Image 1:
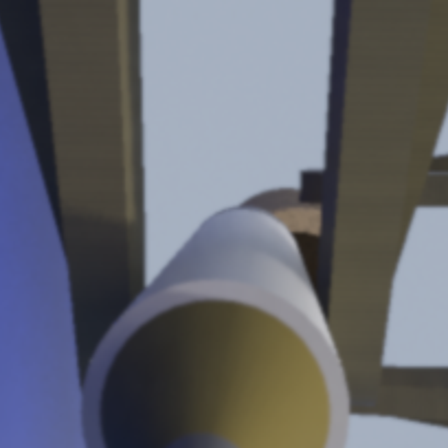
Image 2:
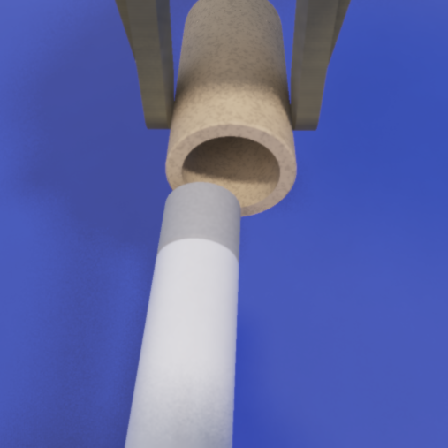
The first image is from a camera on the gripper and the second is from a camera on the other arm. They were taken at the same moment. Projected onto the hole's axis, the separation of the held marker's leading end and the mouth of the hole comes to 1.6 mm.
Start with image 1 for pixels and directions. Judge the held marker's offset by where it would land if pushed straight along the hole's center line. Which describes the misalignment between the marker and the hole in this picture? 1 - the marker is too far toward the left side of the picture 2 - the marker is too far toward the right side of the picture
1

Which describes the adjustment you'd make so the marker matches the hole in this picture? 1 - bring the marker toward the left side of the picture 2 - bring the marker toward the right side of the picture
2

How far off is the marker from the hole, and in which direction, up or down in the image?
5.5 mm up

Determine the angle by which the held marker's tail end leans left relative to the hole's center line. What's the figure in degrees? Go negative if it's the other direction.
0

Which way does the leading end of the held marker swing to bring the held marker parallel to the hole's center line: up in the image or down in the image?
up

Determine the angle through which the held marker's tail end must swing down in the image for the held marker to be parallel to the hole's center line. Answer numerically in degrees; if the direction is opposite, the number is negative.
2
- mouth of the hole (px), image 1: (294, 301)
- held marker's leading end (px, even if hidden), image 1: (242, 261)
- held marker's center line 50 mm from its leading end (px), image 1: (236, 295)
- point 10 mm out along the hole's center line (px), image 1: (296, 310)
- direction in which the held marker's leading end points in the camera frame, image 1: [0.04, -0.16, 0.99]
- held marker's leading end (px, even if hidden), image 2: (203, 205)
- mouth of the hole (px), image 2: (230, 173)
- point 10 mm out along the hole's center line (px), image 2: (230, 212)
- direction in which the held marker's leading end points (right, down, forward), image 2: [0.06, -0.64, 0.77]
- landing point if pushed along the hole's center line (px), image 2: (203, 199)
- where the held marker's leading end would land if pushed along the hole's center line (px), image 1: (242, 260)

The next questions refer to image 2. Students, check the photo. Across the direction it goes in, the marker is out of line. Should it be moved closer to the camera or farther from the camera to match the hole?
Closer

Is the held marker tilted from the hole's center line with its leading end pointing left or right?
right

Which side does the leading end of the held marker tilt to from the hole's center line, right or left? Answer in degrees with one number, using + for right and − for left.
2
